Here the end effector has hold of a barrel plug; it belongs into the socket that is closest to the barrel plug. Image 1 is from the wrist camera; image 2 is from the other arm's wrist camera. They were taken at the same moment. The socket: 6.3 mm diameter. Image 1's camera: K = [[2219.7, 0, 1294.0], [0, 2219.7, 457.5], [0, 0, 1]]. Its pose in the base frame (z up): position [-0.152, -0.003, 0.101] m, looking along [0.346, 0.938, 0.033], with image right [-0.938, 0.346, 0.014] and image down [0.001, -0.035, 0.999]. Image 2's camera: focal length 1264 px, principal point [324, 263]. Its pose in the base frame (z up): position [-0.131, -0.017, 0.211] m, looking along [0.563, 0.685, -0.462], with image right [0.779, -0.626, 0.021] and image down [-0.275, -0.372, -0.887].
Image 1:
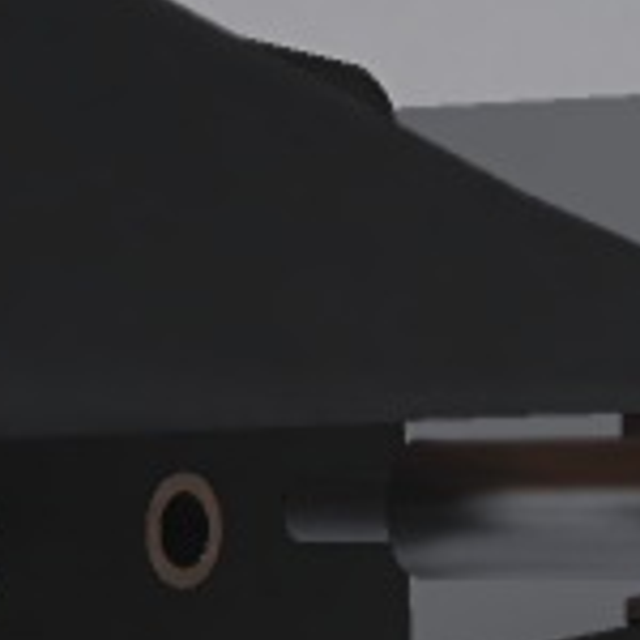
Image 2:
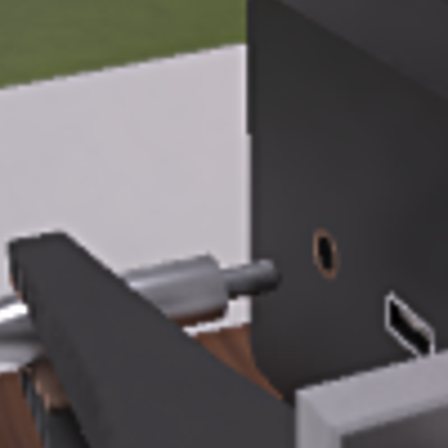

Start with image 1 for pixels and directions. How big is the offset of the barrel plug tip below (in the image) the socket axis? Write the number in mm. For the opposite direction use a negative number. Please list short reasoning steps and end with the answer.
Tip at [294, 507], socket at [184, 530]
Gap along the axis ≈ 9.8 mm
Pushed straight in, it lands at [181, 508]
Its miss has a component of 21.7 px up in the image
Scale that way ≈ 12.54 px/mm
Offset = 21.7 / 12.54 = 1.7 mm
Final answer: -1.7
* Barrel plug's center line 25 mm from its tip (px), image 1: [593, 507]
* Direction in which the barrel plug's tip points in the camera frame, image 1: [-0.99, 0.01, 0.14]
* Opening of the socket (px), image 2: [325, 253]
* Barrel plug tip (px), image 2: [274, 274]
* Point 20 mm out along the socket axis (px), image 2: [218, 277]
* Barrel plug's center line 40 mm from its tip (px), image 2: [43, 323]
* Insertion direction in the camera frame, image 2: [0.89, -0.20, 0.42]
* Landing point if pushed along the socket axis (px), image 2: [325, 263]
